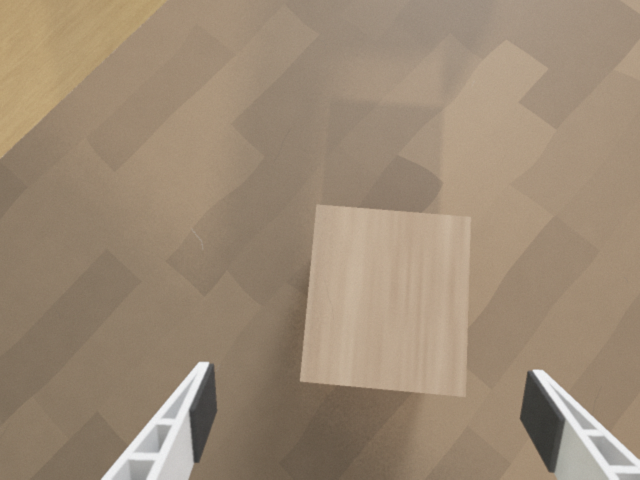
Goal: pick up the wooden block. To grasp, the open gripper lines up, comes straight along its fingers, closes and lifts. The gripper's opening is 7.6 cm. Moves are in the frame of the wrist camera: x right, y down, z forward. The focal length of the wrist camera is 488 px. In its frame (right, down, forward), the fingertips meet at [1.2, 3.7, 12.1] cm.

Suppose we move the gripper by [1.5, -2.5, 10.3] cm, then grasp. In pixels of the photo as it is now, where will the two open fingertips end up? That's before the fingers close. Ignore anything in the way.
[295, 264] and [461, 267]

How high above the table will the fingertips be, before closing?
4.3 cm

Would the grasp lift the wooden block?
Yes.

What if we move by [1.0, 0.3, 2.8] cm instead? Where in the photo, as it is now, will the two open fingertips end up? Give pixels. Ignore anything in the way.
[266, 370] and [515, 376]

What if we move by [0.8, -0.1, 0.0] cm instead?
[246, 381] and [554, 389]
